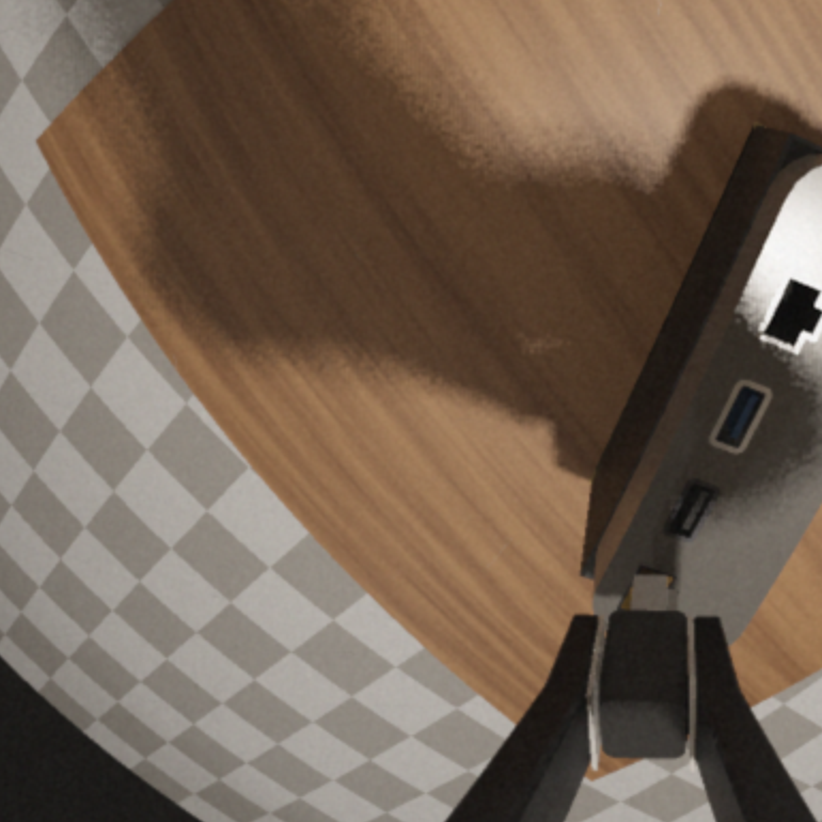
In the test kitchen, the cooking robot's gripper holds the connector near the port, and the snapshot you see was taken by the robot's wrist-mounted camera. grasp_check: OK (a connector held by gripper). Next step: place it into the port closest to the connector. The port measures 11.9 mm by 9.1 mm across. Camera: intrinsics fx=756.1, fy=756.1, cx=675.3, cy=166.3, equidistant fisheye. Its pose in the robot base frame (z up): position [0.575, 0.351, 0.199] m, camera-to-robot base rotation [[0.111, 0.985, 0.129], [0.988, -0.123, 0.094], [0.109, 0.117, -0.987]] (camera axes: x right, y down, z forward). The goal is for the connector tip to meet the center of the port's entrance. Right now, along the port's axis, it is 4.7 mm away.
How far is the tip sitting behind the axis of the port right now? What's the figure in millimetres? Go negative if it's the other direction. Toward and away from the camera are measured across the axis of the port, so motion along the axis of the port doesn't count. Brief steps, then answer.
Tip at (650, 598), port at (646, 593)
Gap along the axis ≈ 4.7 mm
Pushed straight in, it lands at (650, 585)
Its miss has a component of 8.0 px toward the viewer
Scale that way ≈ 3.62 px/mm
Offset = 8.0 / 3.62 = 2.2 mm
Answer: -2.2
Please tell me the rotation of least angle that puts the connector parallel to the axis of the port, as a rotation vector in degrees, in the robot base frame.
[-2, 5, 0]
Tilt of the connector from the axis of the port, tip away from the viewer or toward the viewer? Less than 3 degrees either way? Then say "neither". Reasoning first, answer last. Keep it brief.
Tip at (650, 598)
30 mm back along its center line: (645, 686)
If it were straight, that would be at (653, 697)
The difference has a component of 10.2 px toward the viewer
At about 3.85 px/mm, that's 10.2 / 3.85 = 2.6 mm
Its rear end leans asin(2.6 / 30) = 5° that way, so its tip points away from the viewer
Answer: Away
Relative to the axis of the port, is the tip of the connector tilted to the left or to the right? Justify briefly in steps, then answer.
Tip at (650, 598)
30 mm back along its center line: (645, 686)
If it were straight, that would be at (653, 697)
The difference has a component of 7.6 px to the left
At about 5.9 px/mm, that's 7.6 / 5.9 = 1.3 mm
Its rear end leans asin(1.3 / 30) = 2° that way, so its tip points to the right
Answer: Right
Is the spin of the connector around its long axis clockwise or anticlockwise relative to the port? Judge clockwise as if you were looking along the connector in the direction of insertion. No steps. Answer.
Anticlockwise
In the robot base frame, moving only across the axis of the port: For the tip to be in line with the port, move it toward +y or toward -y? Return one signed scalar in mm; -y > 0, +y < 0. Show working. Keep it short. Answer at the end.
Move to the right ≈ -0.9 mm, along [0.11, 0.99, 0.07]
Move away from the viewer ≈ 2.2 mm, along [0.99, -0.11, 0.03]
y: -0.9 × 0.99 + 2.2 × -0.11 = -1.1 mm
Answer: 1.1
